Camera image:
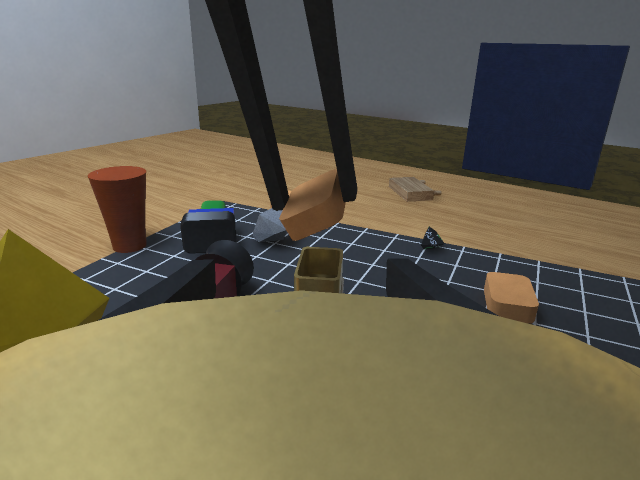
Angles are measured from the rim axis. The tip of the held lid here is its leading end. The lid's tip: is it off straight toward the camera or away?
Away, by 1.8°.
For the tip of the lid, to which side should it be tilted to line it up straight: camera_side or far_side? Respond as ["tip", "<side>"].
["tip", "camera_side"]
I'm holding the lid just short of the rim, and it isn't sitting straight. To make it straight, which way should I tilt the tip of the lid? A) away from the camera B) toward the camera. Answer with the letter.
B
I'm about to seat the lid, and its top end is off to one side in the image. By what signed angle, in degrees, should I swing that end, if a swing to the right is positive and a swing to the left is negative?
29.3°
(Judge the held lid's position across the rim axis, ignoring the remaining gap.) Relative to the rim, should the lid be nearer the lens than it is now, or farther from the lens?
Nearer
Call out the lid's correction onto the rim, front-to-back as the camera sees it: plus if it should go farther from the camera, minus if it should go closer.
-4.6 mm
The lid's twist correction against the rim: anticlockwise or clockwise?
The twist correction is anticlockwise.
